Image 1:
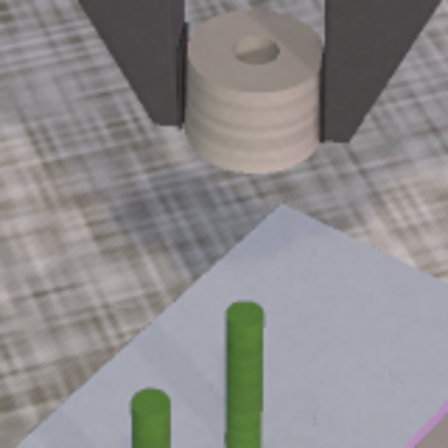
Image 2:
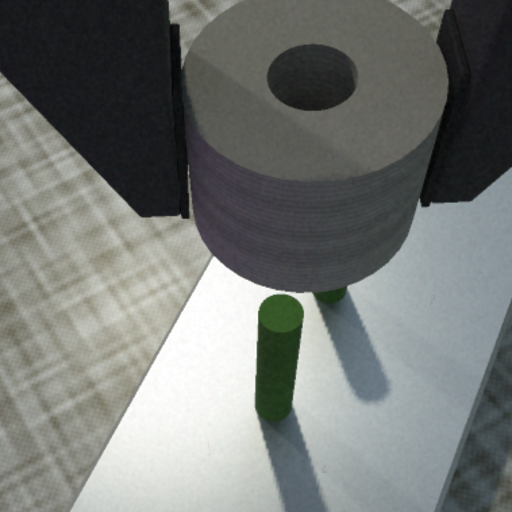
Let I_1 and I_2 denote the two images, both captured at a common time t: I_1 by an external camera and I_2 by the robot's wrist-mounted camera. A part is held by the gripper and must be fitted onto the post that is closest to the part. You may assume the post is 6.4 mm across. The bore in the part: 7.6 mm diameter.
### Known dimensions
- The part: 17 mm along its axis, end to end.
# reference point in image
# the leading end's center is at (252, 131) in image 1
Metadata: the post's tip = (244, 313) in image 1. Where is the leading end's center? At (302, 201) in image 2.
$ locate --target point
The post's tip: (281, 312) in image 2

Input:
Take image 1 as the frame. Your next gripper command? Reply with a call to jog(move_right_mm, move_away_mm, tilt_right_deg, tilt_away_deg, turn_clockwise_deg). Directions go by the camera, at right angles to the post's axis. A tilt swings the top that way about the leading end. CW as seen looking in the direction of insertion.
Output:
jog(-0.9, -7.2, -1, -1, 0)
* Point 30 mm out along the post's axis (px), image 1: (246, 174)
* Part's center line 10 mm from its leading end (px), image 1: (254, 82)
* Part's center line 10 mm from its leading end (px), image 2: (307, 131)
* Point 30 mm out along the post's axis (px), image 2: (293, 166)
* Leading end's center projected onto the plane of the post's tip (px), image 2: (285, 358)
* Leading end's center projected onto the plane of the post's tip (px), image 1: (250, 284)
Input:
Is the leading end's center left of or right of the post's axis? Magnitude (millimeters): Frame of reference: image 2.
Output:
1 mm right
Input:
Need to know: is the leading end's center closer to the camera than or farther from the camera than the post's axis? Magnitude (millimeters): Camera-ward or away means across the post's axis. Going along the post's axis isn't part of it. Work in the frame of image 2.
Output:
7 mm closer
